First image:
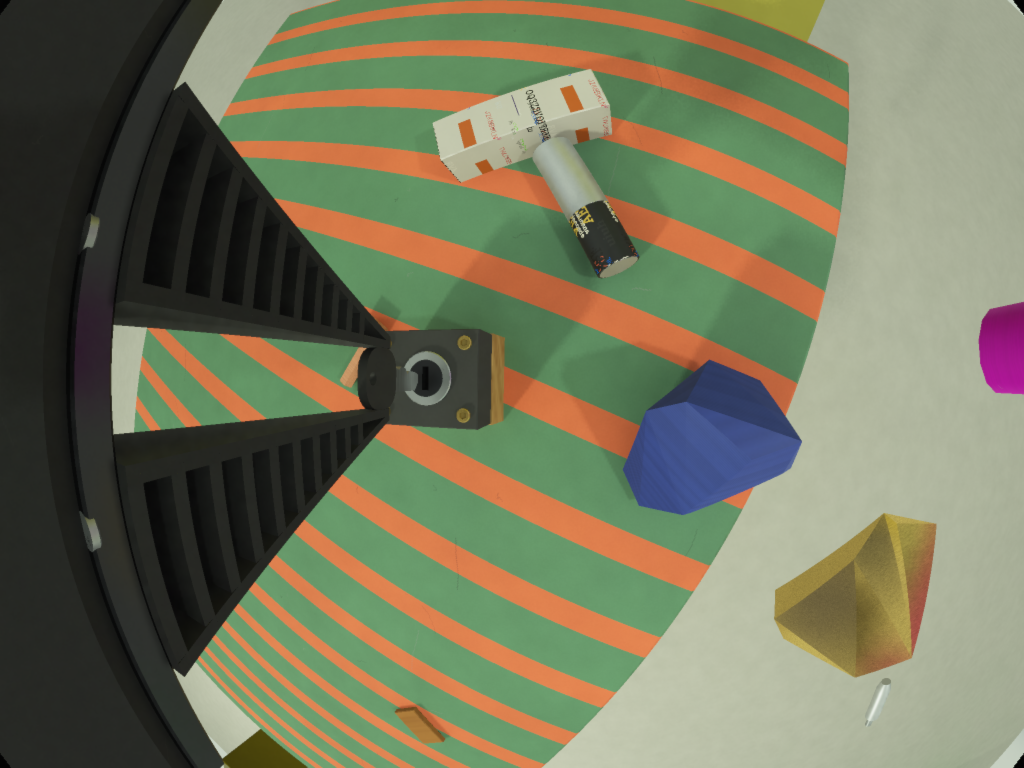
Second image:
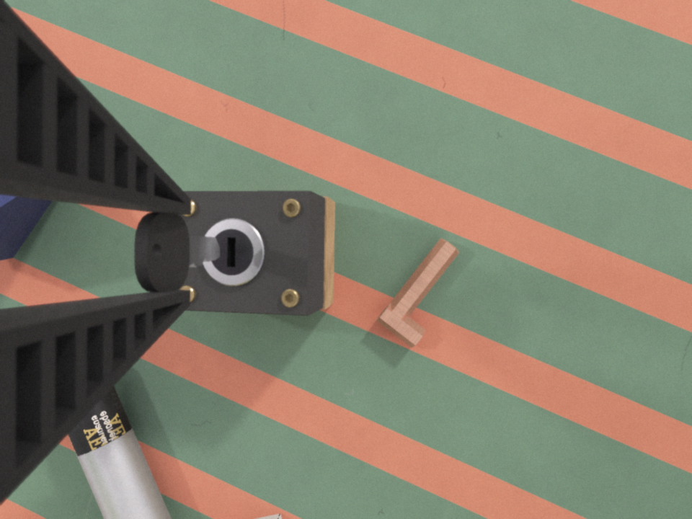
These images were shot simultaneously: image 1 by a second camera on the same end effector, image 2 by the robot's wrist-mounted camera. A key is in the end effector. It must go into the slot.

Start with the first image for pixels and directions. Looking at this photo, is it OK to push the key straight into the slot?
Yes. It's lined up and straight, so push it straight in.

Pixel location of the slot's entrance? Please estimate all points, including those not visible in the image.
(425, 378)

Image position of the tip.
(415, 378)

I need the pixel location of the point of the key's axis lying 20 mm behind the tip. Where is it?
(390, 378)

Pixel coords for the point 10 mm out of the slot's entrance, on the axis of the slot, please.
(414, 378)

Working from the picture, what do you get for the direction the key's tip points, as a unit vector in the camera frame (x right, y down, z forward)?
[0.18, -0.02, 0.98]

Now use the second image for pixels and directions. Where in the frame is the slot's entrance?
(231, 252)

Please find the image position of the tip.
(216, 252)

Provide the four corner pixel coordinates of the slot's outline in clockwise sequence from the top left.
(227, 237), (235, 237), (235, 267), (227, 267)

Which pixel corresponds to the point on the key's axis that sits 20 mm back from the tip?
(181, 252)

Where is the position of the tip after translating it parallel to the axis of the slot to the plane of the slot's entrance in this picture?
(230, 252)

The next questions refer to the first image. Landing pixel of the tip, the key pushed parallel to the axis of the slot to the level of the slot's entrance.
(426, 378)
